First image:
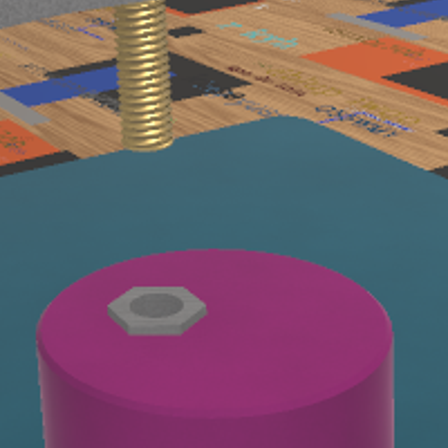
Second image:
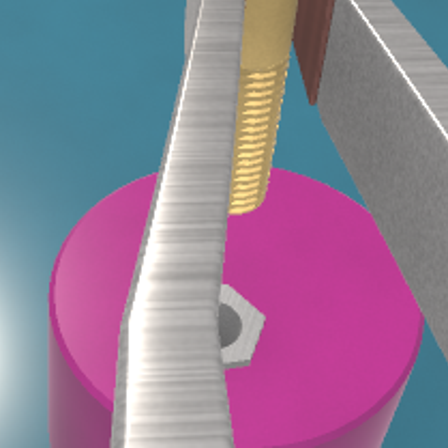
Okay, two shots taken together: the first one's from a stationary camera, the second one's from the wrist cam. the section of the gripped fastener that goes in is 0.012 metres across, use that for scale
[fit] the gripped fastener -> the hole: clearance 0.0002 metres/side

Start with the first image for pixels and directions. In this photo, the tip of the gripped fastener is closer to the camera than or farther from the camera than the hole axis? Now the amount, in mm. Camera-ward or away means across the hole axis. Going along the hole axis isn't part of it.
0.0 mm

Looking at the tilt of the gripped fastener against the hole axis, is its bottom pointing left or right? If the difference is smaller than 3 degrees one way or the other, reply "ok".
ok

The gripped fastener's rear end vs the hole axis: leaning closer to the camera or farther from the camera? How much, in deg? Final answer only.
0 degrees

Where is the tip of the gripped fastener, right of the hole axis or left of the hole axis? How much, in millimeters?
0.1 mm right
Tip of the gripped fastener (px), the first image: [147, 143]
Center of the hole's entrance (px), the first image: [156, 305]
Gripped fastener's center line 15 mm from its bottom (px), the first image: [143, 78]
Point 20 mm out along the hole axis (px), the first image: [151, 224]
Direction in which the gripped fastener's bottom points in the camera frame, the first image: [0.08, 0.97, 0.23]
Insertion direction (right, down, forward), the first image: [0.08, 0.97, 0.24]
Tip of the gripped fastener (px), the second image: [232, 191]
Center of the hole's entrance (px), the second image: [211, 324]
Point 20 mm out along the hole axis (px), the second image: [221, 261]
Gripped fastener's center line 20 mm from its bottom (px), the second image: [245, 108]
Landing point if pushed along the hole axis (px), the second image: [211, 324]
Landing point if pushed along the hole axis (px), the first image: [156, 305]
